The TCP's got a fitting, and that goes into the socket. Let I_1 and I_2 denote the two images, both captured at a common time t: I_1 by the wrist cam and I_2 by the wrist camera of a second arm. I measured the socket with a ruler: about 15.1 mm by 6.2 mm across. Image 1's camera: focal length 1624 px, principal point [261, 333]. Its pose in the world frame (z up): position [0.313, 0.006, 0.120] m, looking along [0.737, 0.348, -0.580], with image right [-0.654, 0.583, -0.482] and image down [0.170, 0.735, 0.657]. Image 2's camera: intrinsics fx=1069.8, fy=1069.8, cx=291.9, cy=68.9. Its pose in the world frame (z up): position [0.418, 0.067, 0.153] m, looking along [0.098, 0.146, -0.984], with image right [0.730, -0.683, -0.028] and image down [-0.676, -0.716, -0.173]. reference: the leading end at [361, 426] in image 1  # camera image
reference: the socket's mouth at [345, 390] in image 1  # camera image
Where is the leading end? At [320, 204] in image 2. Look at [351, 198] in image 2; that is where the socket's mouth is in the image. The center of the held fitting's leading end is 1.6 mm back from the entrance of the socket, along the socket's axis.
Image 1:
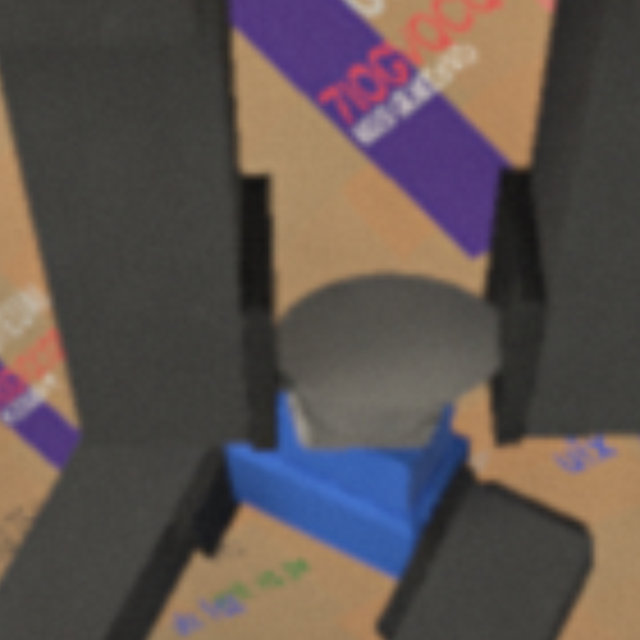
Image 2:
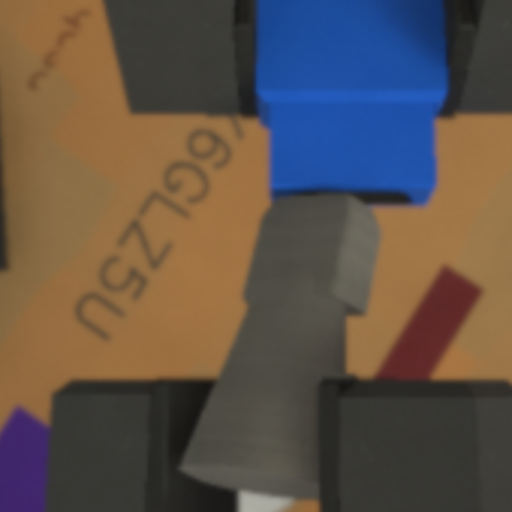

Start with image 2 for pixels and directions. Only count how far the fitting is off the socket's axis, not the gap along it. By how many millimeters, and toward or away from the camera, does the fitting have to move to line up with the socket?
4 mm away from the camera.

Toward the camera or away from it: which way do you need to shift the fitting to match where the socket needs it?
Away

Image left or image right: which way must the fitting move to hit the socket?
Image right

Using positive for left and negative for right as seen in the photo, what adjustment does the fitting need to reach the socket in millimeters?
-4 mm

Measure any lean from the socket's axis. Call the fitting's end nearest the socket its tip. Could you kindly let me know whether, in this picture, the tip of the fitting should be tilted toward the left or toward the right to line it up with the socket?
The tip should be tilted toward the left.

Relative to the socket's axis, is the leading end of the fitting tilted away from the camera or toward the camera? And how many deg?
away, 12°

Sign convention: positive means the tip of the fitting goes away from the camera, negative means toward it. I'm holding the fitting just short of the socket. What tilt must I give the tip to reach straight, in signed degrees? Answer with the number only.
-12

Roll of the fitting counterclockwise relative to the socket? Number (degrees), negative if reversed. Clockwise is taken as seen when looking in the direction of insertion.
31
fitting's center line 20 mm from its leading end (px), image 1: [379, 373]
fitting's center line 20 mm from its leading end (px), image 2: [281, 378]
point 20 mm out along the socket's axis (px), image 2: [354, 377]
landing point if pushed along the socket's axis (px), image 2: [319, 190]
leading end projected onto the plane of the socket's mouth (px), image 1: [362, 434]

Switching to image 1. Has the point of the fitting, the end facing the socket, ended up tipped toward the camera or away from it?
Away from it

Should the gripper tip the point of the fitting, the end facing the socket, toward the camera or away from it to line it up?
Toward the camera
